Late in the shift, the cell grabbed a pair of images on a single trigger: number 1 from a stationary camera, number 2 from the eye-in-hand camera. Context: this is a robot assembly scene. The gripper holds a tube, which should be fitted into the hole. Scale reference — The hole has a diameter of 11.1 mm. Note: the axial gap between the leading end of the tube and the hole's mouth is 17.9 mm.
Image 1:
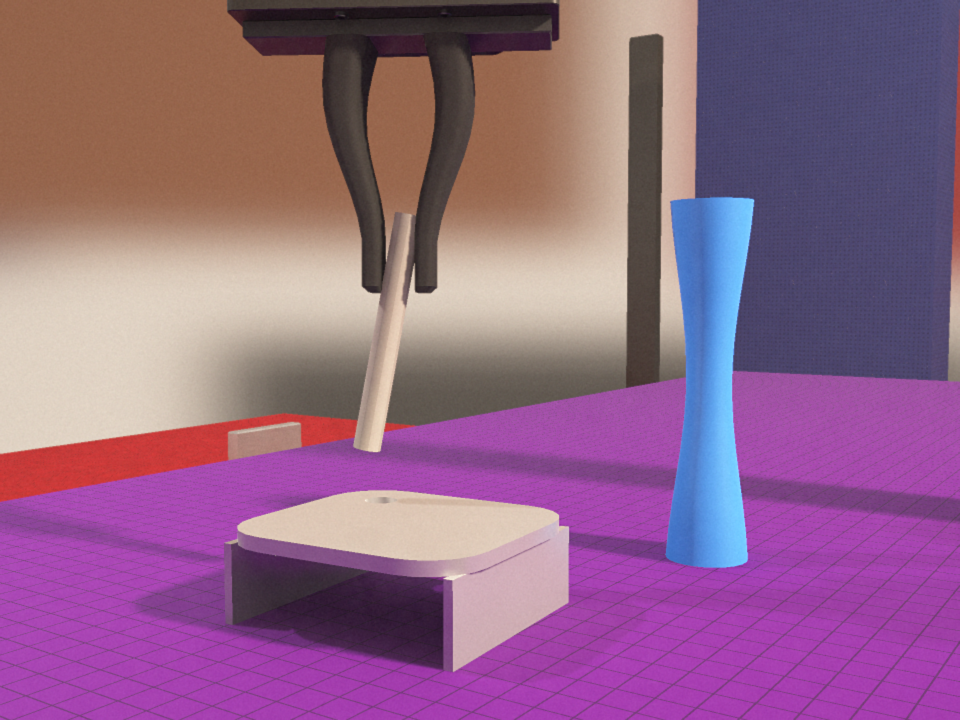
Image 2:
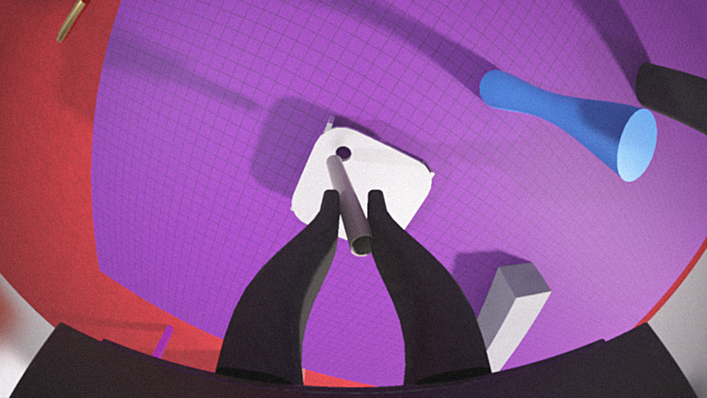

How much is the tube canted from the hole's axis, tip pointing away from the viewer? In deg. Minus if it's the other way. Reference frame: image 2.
2

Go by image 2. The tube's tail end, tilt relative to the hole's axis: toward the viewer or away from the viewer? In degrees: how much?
Toward, 2°
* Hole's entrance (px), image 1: [381, 500]
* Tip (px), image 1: [366, 448]
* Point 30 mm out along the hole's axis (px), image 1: [380, 414]
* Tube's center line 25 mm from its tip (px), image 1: [379, 378]
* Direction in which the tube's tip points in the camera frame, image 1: [-0.18, 0.98, 0.08]
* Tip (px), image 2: [333, 162]
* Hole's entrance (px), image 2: [343, 153]
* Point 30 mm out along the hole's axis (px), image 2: [341, 171]
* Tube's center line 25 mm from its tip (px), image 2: [339, 178]
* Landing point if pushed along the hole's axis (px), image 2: [335, 152]
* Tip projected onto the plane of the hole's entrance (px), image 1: [367, 499]
